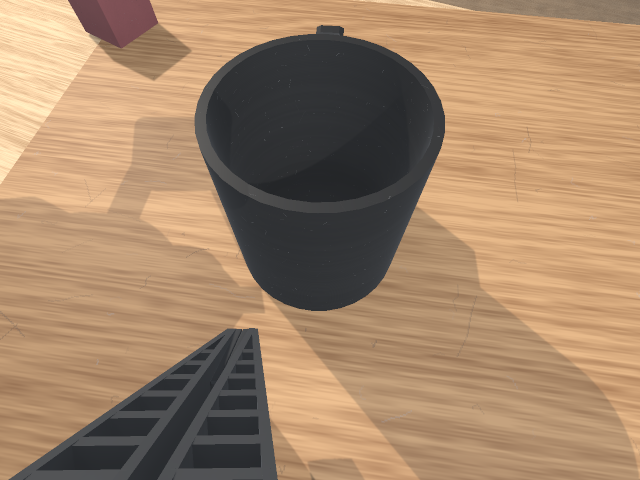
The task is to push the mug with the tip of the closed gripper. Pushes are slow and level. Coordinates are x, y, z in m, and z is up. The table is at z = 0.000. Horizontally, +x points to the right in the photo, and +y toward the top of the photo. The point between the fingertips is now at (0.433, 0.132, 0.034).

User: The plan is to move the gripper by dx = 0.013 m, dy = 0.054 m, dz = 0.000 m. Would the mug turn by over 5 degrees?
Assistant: Yes

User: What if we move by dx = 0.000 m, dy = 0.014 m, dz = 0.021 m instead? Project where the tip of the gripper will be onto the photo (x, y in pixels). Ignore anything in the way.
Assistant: (236, 283)

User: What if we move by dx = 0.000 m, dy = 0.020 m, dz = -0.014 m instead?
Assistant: (254, 301)

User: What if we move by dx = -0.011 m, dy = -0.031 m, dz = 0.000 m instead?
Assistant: (197, 440)
